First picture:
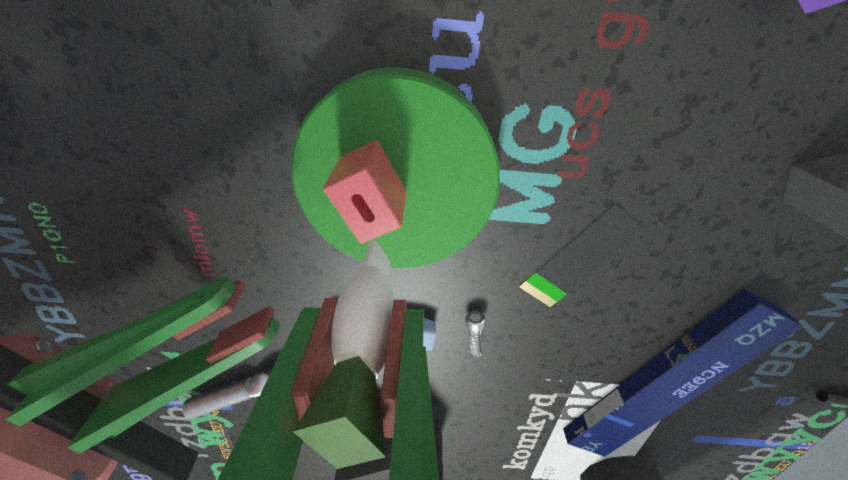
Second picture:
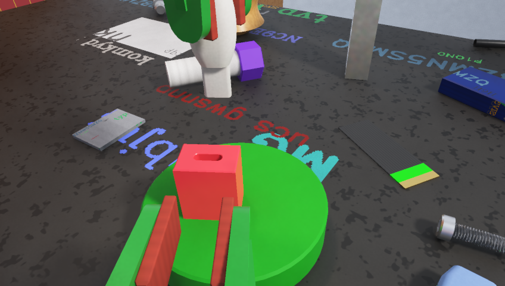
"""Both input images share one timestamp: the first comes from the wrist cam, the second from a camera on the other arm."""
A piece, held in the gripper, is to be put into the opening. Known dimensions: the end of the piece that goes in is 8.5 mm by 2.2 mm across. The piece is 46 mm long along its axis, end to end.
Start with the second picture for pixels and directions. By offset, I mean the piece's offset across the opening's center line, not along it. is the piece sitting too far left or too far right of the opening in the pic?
too far right
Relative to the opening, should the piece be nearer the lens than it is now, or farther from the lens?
Nearer
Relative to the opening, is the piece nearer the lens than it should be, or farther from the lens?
Farther
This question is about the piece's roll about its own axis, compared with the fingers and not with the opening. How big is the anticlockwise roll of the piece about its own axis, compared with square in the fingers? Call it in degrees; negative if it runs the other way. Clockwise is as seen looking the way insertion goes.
27
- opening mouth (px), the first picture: (362, 208)
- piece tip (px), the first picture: (380, 253)
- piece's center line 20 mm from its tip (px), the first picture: (368, 311)
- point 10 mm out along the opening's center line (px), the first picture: (356, 226)
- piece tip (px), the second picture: (218, 95)
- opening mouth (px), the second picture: (207, 156)
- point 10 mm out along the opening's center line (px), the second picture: (204, 132)
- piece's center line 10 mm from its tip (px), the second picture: (215, 66)
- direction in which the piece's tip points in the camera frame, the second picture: [0.03, 0.80, 0.60]
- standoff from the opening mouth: 20.0 mm
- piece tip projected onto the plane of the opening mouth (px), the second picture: (223, 146)
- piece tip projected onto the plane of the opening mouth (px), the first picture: (388, 213)
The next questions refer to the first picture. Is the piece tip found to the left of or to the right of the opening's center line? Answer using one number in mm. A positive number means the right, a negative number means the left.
7.3
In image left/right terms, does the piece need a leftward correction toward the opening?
Yes
